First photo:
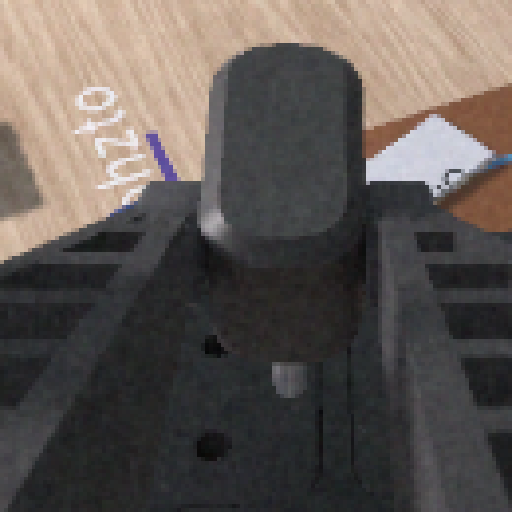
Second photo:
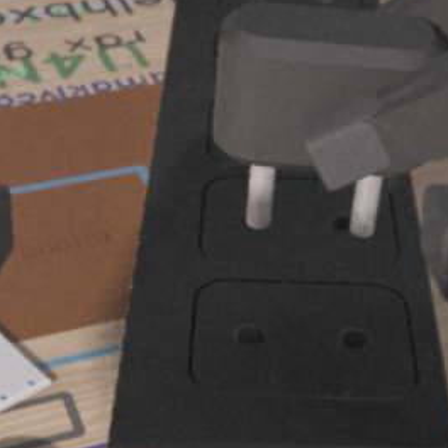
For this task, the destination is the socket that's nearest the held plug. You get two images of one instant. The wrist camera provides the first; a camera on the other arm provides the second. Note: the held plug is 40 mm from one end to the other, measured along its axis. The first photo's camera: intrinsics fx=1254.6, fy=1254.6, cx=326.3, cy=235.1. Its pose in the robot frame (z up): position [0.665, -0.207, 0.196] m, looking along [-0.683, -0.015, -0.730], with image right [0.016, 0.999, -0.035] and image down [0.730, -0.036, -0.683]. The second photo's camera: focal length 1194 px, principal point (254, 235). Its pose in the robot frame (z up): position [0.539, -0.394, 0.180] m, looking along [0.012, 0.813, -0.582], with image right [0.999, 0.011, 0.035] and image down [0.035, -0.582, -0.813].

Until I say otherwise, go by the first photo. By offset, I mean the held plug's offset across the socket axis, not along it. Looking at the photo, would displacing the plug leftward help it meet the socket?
Yes
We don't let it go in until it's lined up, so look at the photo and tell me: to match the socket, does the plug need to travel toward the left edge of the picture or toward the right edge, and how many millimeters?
Toward the left edge, 12.3 mm
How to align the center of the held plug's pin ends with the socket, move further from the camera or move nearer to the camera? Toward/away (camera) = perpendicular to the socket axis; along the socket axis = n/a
Further
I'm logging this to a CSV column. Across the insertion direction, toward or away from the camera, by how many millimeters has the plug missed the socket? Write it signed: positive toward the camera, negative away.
2.3
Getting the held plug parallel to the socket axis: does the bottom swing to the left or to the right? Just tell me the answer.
Right
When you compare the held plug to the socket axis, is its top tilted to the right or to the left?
Right
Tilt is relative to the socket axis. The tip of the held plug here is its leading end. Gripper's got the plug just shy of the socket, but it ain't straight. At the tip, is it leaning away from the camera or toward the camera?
Away
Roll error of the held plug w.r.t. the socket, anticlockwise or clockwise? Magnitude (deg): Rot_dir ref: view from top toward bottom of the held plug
Clockwise, 1°
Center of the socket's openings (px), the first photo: (215, 392)
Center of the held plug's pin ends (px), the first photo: (291, 331)
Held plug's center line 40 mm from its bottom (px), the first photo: (284, 134)
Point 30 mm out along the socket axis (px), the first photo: (193, 262)
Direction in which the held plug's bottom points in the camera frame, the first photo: [0.00, 0.65, 0.76]
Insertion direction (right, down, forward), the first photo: [0.04, 0.68, 0.73]
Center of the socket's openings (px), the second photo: (302, 335)
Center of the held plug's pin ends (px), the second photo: (309, 228)
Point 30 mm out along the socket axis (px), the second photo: (312, 198)
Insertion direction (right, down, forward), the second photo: [-0.04, 0.81, 0.58]
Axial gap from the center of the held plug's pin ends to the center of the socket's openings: 15.2 mm
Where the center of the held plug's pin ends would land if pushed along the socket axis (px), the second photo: (304, 293)
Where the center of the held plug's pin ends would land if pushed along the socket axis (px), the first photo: (296, 393)
